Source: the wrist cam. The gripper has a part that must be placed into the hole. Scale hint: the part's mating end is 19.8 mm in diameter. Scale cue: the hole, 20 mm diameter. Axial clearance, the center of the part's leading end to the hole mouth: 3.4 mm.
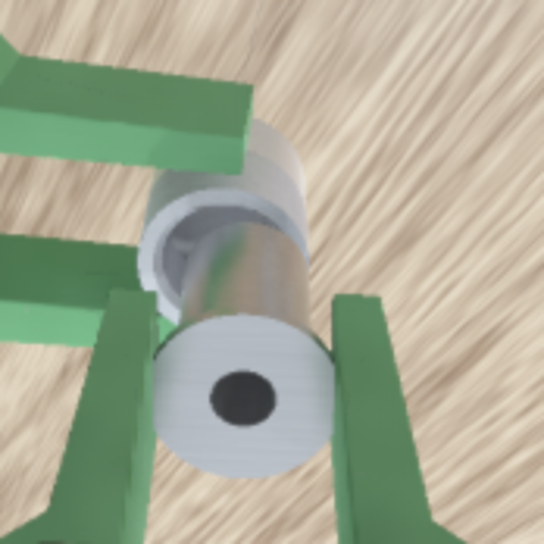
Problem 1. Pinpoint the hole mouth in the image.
(223, 264)
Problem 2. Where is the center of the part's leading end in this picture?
(246, 277)
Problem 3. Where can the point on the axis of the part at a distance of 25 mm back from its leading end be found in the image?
(243, 379)
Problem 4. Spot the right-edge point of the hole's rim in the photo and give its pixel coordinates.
(285, 267)
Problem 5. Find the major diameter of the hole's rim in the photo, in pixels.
124 px
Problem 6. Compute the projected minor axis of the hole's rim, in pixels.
107 px
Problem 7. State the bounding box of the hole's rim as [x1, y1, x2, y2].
[161, 209, 285, 318]
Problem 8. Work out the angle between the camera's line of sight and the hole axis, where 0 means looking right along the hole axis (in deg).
33 degrees
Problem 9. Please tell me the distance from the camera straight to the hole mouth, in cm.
20.6 cm
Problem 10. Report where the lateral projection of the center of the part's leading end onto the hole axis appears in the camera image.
(222, 276)
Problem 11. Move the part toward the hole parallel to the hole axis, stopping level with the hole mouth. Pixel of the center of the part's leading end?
(246, 265)
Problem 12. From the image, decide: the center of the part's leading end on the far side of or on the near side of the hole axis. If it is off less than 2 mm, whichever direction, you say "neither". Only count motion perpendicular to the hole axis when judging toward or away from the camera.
neither
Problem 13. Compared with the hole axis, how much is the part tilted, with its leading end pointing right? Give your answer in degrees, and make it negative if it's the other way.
0
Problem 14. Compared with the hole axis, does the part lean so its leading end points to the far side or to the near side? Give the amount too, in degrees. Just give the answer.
0 degrees
